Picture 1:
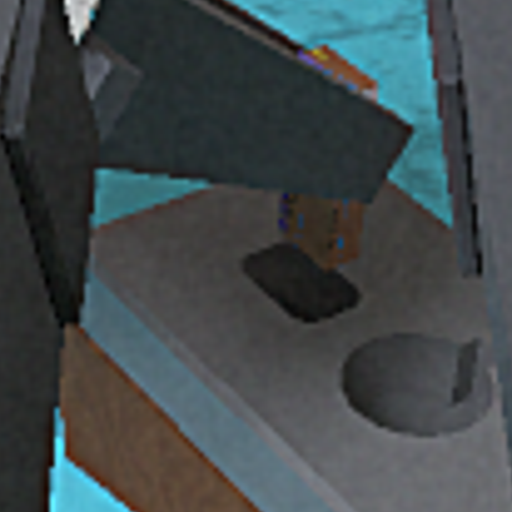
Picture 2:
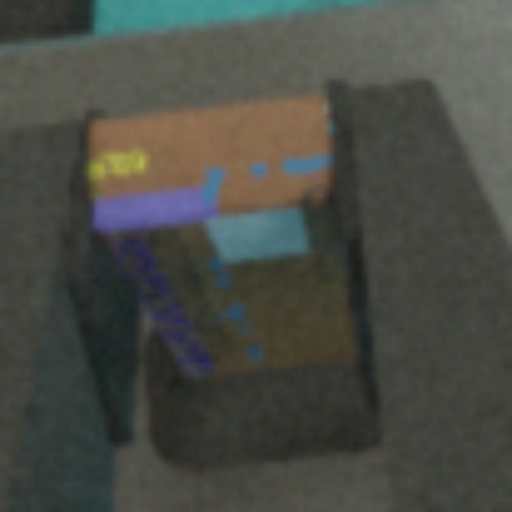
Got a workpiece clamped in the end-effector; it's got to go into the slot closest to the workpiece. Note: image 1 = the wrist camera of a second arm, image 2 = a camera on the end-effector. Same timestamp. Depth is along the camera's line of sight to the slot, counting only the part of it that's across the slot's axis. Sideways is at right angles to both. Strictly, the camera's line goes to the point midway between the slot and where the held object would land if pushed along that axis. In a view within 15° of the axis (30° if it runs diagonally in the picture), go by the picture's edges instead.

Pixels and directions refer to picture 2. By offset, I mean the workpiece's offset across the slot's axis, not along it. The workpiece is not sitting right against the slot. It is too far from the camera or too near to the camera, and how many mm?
Too far from the camera, by 2.1 mm.
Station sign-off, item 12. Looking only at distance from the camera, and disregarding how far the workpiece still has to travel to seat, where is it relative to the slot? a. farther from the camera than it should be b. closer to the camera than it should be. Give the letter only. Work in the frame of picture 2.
a
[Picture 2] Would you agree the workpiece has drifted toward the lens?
No
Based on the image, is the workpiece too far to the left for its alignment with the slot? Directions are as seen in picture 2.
No
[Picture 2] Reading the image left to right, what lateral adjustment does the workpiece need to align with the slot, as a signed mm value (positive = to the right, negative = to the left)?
-1.6 mm
